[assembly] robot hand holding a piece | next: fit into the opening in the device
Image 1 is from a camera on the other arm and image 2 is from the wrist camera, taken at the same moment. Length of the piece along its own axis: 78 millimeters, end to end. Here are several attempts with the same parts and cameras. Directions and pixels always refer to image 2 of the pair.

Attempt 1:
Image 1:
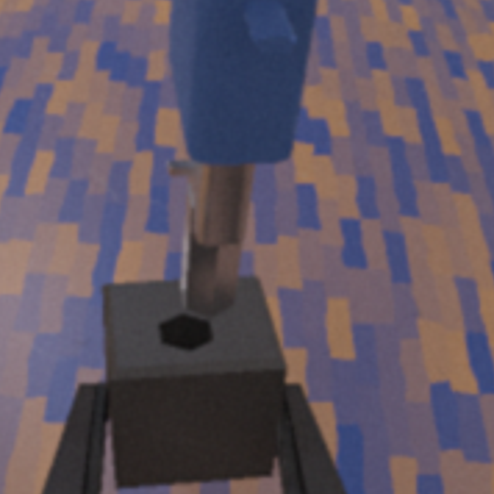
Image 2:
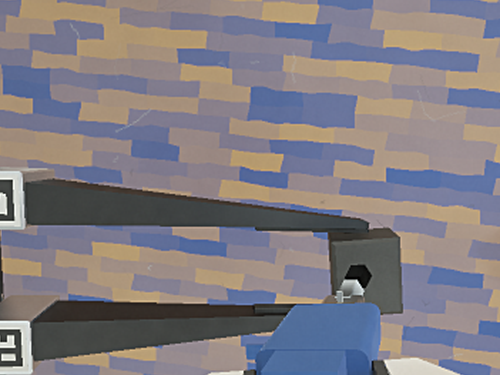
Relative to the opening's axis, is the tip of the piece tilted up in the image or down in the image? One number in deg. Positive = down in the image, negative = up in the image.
-1
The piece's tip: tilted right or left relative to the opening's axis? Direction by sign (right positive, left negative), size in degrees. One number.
+12
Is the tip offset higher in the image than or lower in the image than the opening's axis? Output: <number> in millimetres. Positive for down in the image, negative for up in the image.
+2.5

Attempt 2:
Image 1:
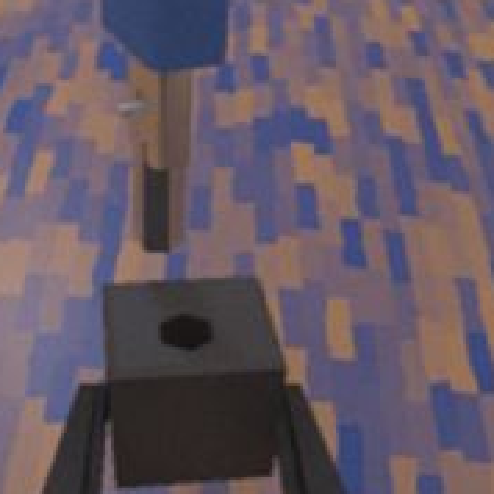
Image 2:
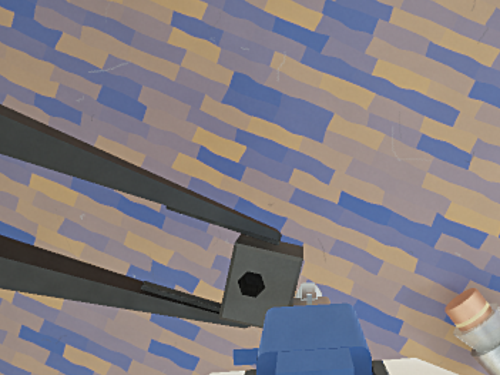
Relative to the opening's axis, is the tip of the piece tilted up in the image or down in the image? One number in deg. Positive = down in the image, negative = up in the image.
0
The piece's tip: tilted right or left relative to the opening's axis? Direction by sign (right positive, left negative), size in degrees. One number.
0
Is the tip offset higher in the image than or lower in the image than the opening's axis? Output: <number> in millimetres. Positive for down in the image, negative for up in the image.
+2.1

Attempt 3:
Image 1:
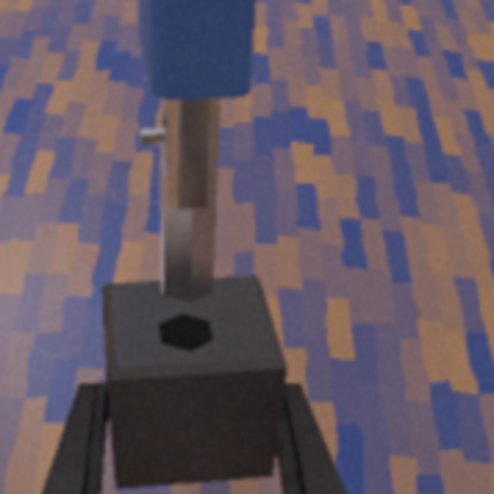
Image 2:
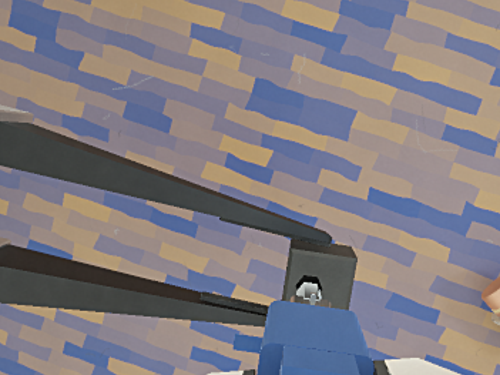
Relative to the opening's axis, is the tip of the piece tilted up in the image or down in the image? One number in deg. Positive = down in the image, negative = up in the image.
0
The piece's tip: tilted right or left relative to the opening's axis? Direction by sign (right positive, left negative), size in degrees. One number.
0
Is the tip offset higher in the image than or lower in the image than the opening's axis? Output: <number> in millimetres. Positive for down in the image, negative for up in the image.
-0.2

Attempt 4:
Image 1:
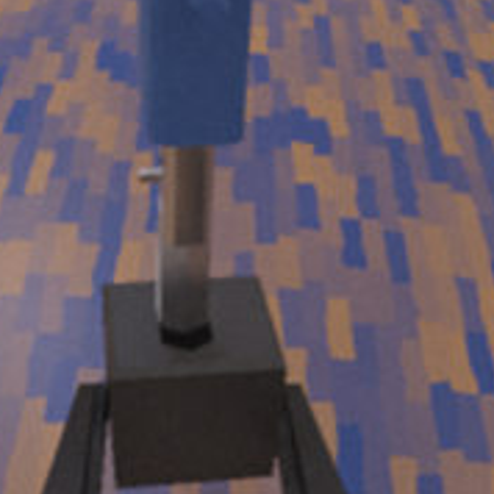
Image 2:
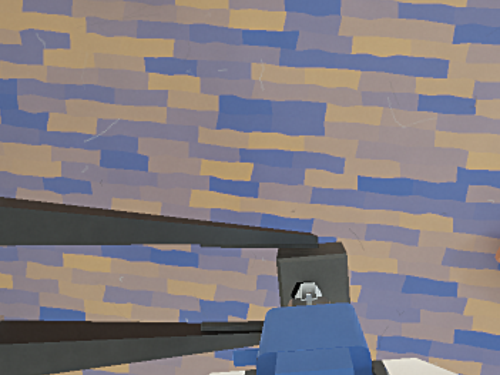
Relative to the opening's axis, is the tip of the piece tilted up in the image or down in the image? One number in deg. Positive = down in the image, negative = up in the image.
0
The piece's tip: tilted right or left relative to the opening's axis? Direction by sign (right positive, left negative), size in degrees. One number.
0
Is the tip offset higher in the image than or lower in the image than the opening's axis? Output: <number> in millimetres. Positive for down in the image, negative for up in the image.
-0.6
